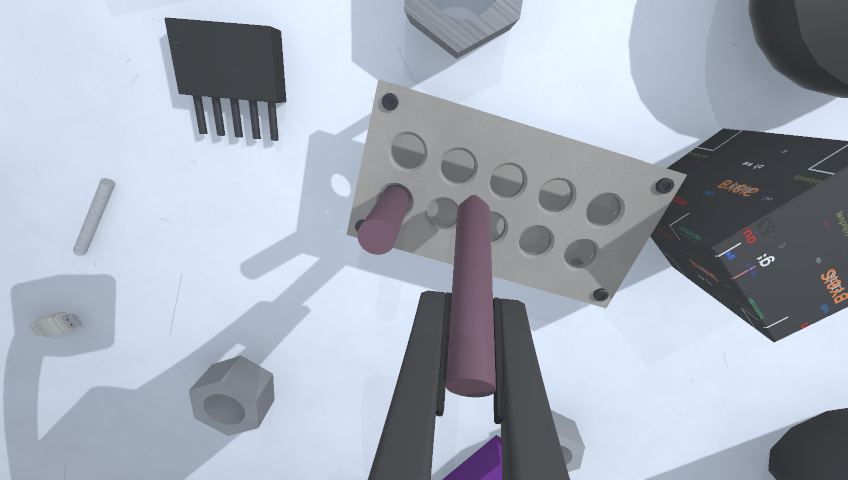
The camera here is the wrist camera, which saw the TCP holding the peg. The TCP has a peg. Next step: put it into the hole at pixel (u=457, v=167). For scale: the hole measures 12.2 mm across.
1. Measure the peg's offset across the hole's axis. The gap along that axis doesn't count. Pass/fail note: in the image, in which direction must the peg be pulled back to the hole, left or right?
Left

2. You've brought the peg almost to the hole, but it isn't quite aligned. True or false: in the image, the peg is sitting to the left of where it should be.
False

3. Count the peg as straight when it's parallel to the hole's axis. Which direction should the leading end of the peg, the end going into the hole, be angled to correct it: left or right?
left

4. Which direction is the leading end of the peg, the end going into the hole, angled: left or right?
right

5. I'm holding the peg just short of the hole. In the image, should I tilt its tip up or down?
Down

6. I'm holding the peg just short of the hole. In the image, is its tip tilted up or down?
Up

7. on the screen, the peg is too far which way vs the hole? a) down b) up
a

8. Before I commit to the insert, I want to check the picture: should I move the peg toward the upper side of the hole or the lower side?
Move it toward the upper side in the picture.
